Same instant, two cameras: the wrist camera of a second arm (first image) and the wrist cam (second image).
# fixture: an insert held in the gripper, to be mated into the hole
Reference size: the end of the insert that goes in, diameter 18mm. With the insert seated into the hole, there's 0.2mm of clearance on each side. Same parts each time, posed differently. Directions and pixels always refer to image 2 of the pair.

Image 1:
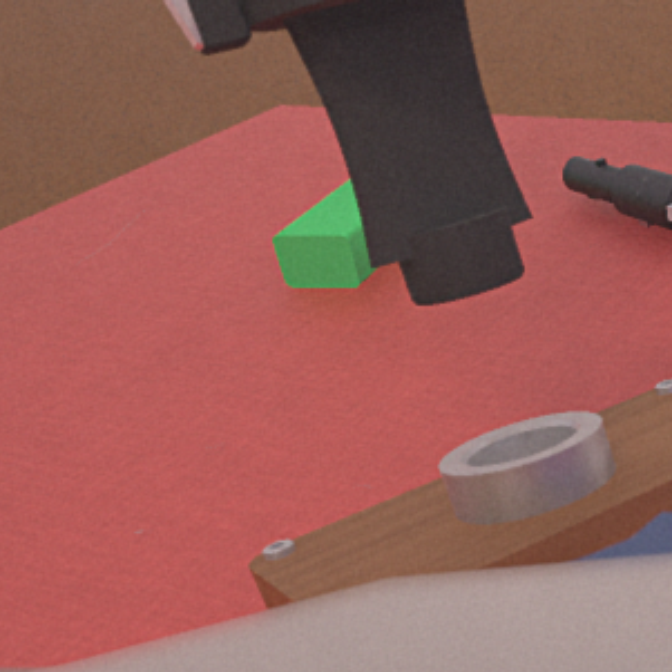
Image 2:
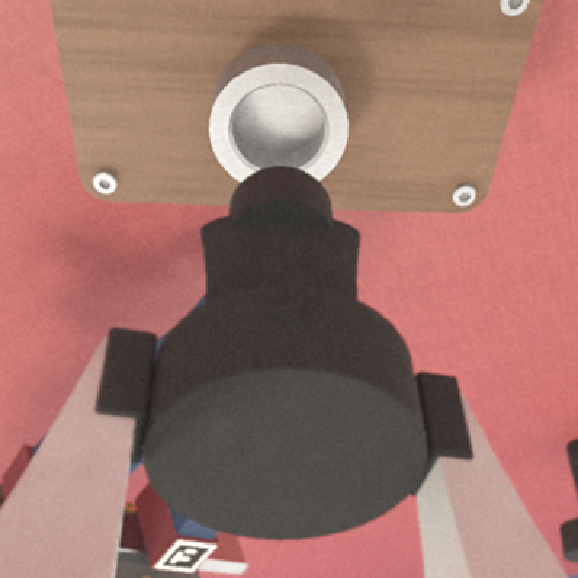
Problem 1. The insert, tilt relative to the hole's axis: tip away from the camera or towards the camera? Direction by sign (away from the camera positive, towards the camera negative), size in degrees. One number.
0.0
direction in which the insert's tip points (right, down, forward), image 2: [-0.02, -0.76, 0.65]

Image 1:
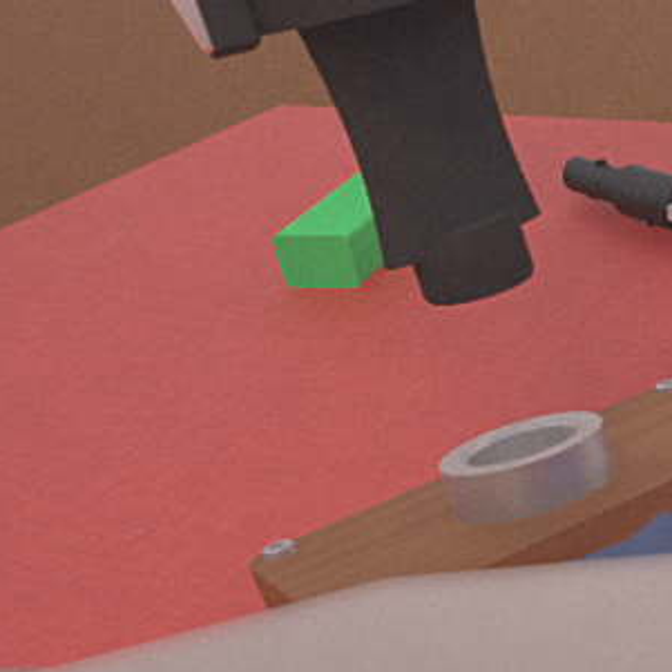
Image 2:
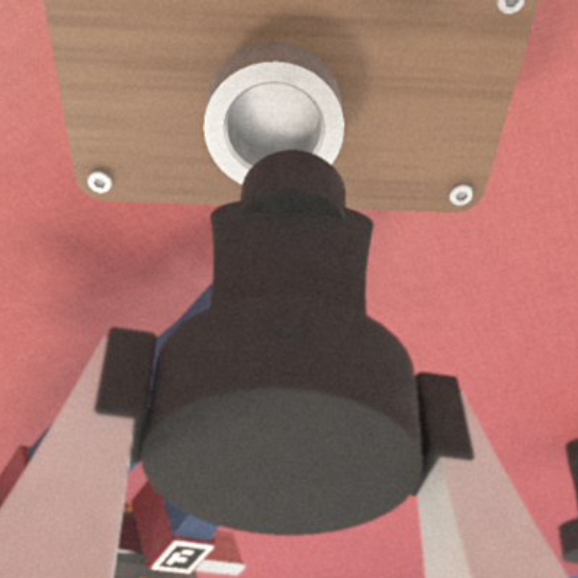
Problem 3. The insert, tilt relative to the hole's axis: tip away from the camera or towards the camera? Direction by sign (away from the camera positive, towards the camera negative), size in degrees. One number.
-5.1
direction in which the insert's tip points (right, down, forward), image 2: [0.03, -0.82, 0.57]

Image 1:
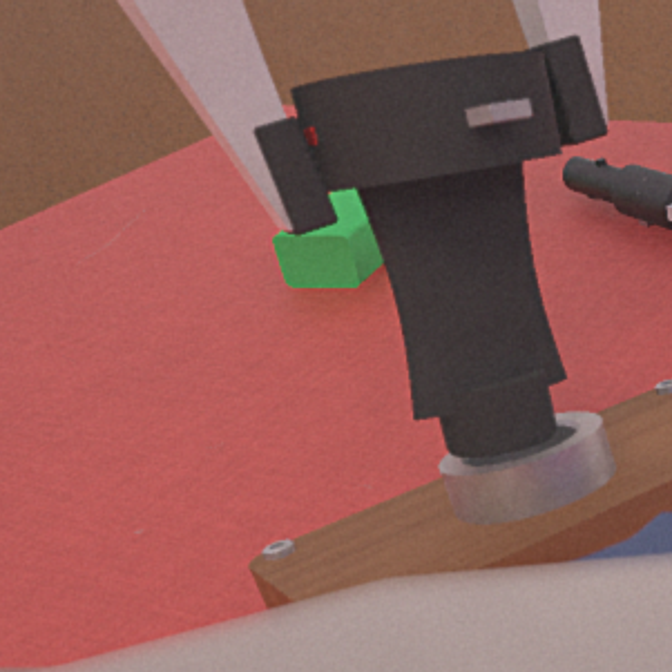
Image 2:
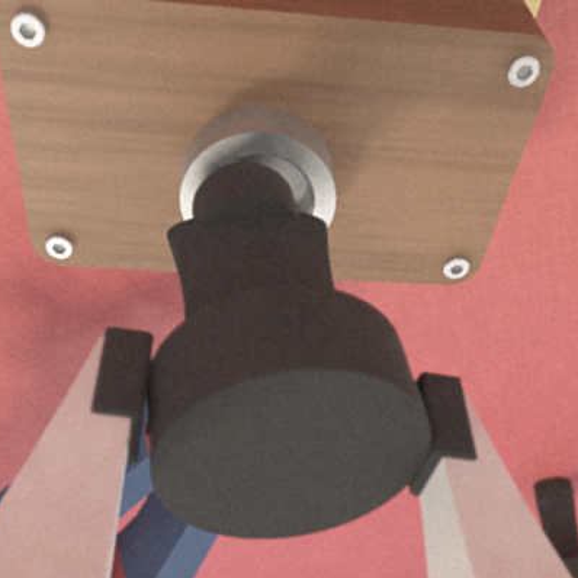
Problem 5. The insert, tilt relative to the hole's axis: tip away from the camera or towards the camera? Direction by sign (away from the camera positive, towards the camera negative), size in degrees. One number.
-0.9
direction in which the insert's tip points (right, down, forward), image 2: [-0.15, -0.77, 0.62]

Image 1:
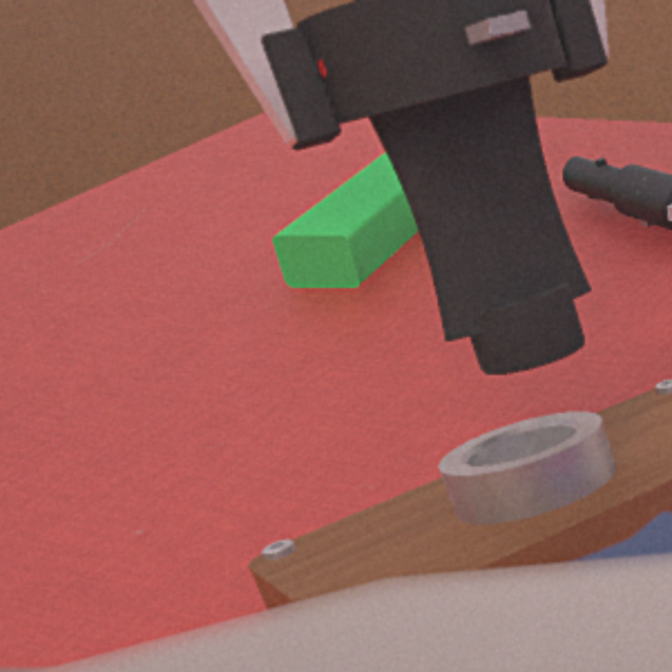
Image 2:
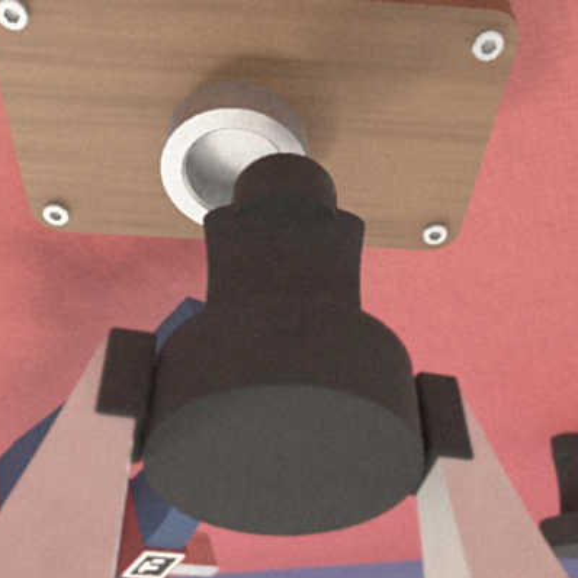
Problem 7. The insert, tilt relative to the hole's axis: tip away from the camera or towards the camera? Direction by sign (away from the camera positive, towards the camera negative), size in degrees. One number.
0.0
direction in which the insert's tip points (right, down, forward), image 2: [0.00, -0.81, 0.59]

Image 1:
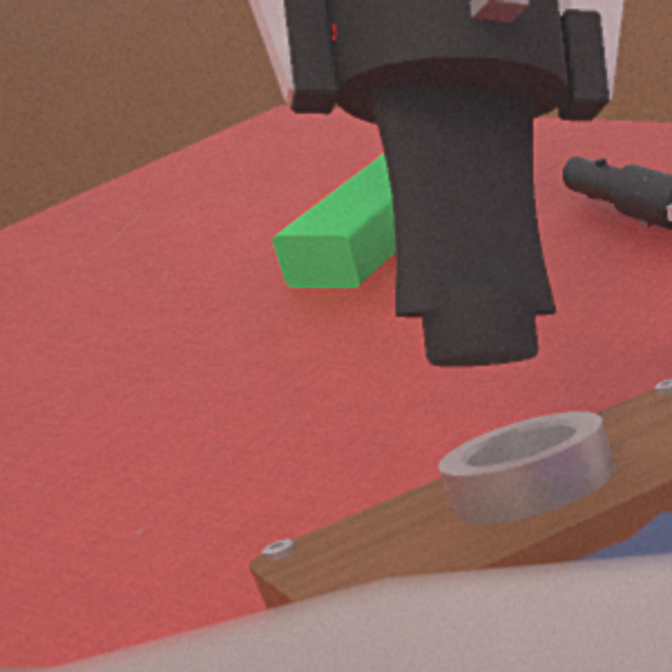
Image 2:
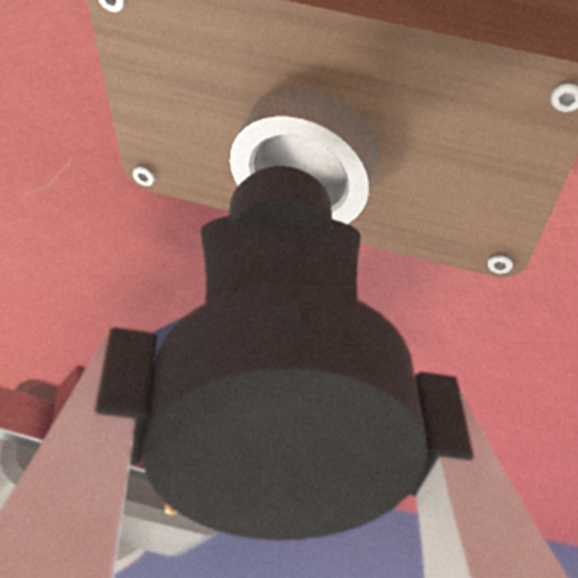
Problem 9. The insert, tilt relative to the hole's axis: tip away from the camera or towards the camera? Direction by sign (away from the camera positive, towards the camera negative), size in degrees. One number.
16.2
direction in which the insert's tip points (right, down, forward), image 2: [-0.02, -0.76, 0.65]

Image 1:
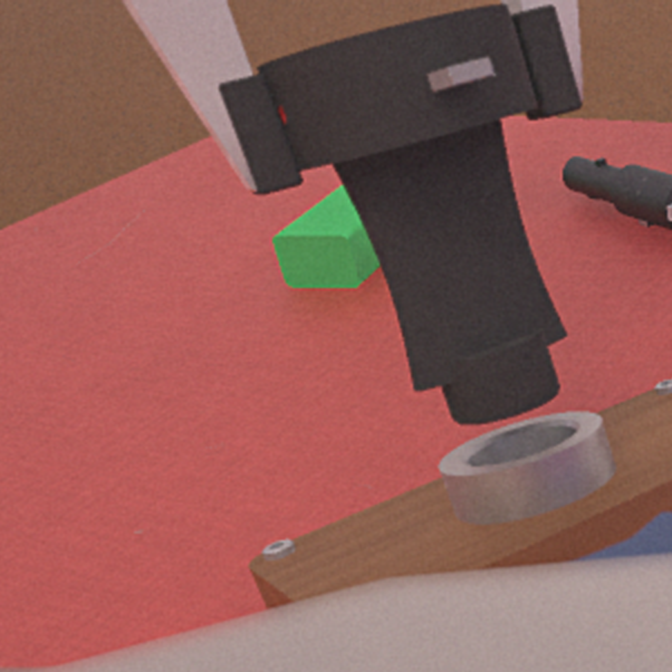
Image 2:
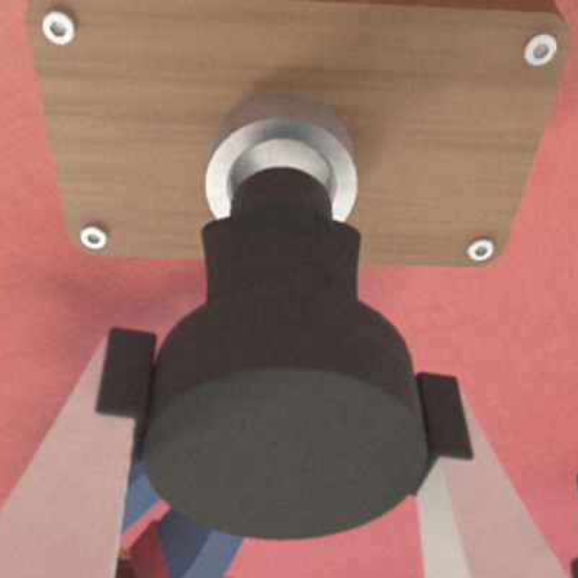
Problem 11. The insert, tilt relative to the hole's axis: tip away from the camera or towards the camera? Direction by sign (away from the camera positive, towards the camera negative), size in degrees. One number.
0.1
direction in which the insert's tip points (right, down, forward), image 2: [-0.02, -0.76, 0.65]
